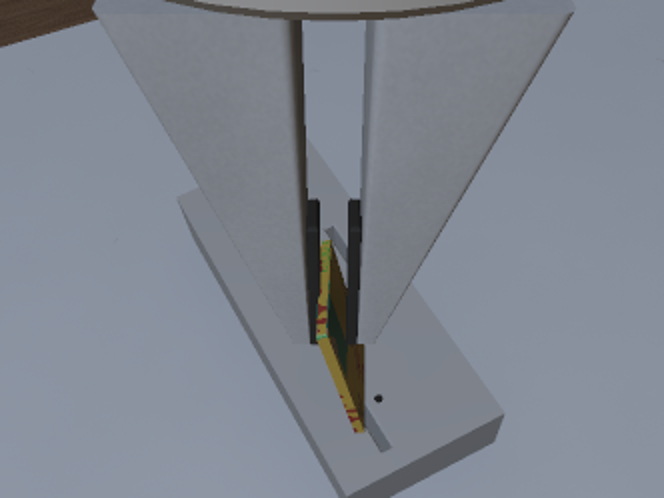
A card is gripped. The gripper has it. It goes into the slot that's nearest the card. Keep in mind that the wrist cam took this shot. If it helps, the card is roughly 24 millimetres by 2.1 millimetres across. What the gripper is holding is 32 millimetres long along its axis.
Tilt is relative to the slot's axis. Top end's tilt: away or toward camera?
away
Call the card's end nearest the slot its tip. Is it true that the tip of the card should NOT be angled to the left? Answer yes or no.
no
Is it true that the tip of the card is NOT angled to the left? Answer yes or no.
yes
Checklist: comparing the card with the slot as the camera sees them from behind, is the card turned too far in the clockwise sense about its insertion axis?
Yes
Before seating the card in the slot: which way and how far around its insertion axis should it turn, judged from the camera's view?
counterclockwise 28°
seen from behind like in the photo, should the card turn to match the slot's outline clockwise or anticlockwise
anticlockwise
